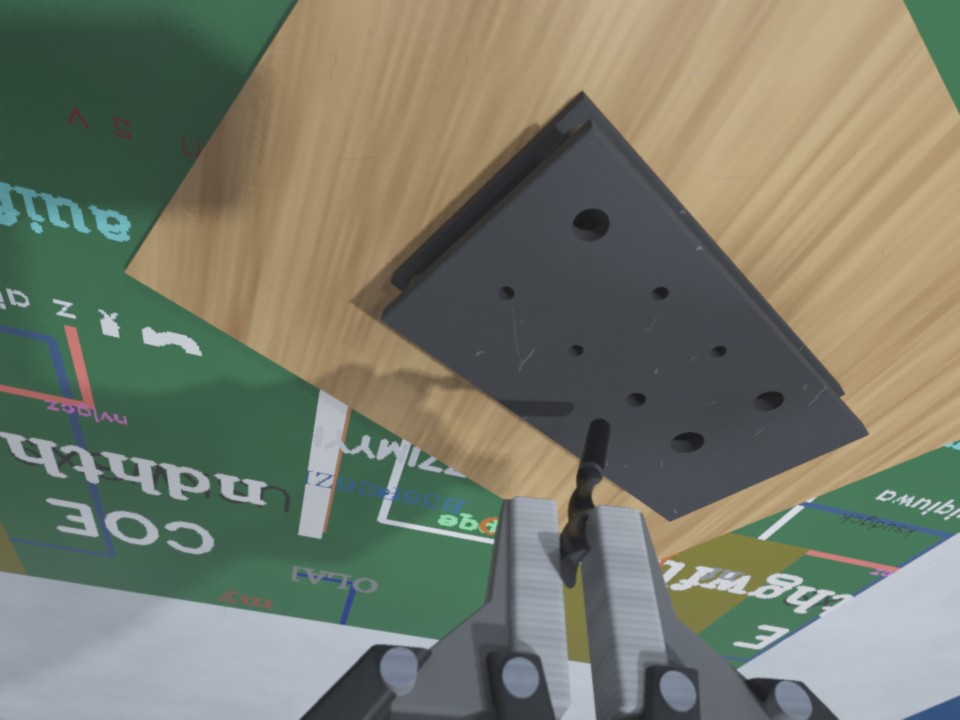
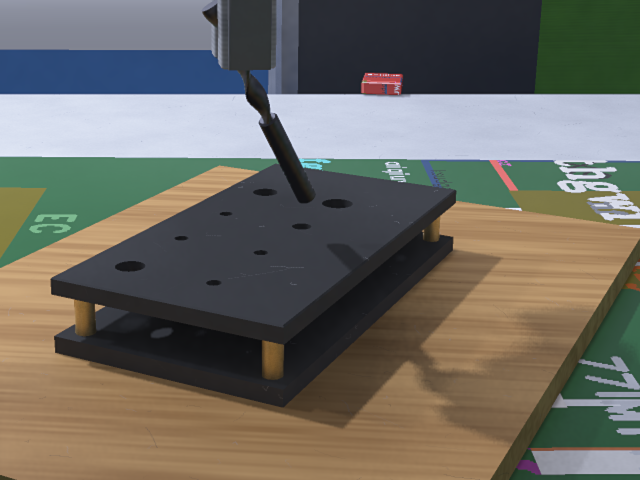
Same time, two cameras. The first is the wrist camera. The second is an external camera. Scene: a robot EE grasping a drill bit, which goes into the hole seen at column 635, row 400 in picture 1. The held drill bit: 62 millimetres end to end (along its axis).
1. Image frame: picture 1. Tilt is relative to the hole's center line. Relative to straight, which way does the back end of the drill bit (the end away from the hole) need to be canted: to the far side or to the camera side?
Far side
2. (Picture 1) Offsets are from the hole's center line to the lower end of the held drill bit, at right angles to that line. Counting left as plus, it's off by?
9.8 mm
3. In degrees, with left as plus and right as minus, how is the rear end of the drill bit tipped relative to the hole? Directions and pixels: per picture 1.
+6°
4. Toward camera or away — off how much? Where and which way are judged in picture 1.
4.9 mm toward the camera.
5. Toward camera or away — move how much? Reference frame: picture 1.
4.9 mm away from the camera.
